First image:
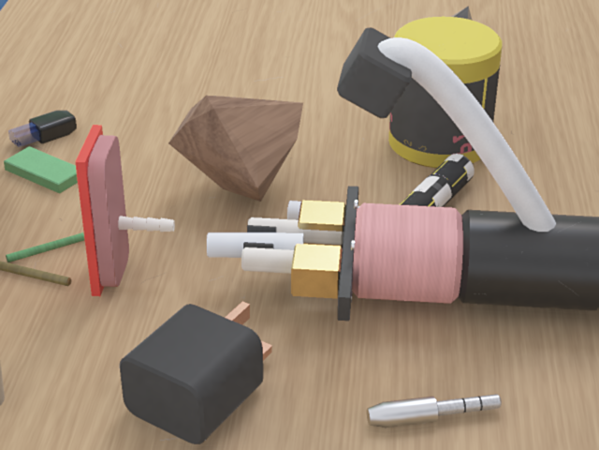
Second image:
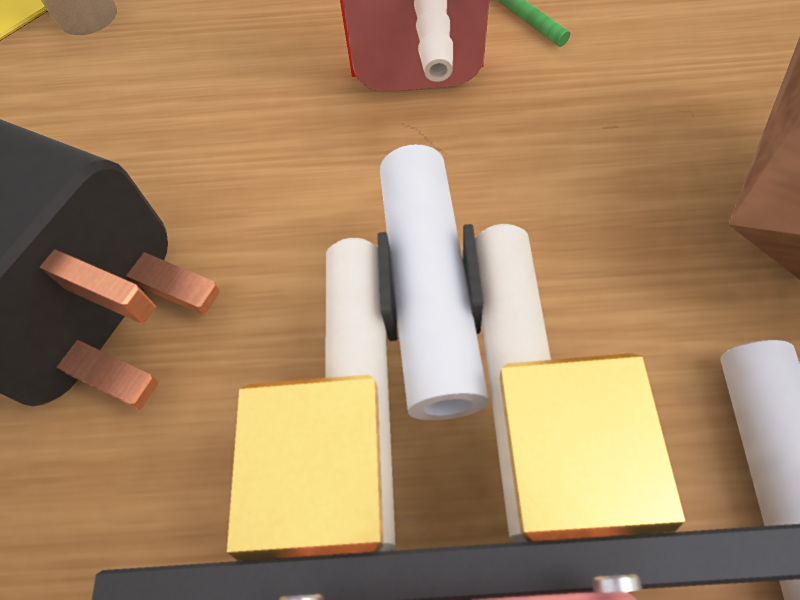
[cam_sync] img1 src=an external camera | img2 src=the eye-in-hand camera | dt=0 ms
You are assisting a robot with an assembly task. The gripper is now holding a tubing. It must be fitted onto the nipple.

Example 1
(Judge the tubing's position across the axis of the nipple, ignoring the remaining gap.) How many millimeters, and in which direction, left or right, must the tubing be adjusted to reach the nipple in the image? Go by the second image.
7 mm, right
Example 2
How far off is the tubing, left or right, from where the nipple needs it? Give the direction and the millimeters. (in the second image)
7 mm left
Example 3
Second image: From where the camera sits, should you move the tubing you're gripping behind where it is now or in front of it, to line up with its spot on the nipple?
In front
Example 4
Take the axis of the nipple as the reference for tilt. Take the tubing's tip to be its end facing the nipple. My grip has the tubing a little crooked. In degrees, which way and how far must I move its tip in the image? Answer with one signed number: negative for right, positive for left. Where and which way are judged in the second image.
-3.2°
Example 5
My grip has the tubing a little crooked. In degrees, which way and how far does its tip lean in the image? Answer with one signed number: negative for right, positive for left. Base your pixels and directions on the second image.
3.2°
